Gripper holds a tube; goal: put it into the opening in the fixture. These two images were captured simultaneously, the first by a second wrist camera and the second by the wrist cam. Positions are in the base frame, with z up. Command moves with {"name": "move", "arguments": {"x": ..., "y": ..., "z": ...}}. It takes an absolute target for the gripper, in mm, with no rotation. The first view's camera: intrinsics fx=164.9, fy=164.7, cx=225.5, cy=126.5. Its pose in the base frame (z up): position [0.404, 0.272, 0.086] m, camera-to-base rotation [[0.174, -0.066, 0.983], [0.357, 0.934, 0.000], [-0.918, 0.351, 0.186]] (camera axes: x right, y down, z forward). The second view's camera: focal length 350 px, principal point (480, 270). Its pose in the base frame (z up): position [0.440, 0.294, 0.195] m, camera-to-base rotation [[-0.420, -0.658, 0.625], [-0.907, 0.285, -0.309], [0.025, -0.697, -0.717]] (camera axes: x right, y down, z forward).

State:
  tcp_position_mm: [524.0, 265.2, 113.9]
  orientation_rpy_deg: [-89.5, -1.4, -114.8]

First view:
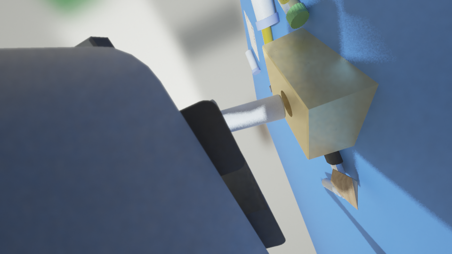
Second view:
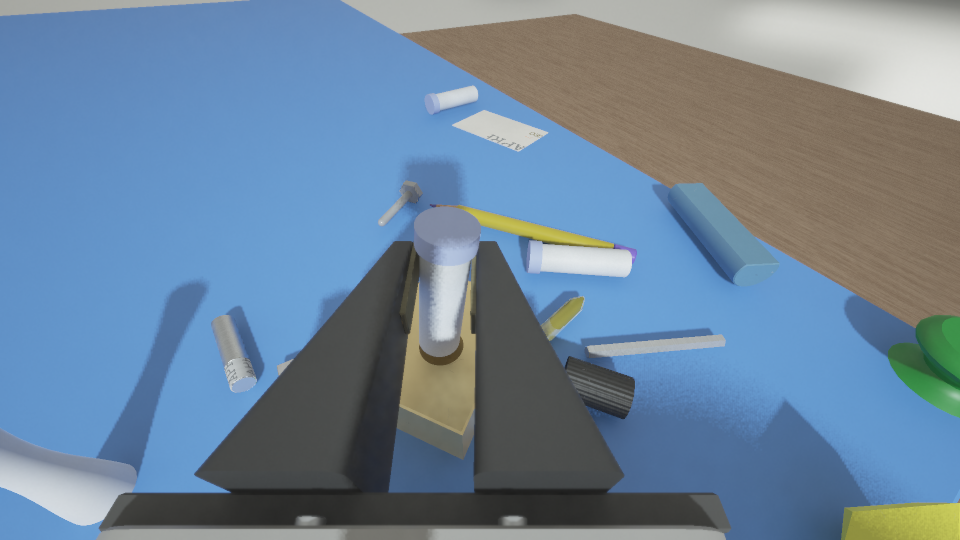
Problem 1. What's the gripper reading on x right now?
524.0 mm
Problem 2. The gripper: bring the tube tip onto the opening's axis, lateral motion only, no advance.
{"name": "move", "arguments": {"x": 523.2, "y": 264.7, "z": 113.9}}
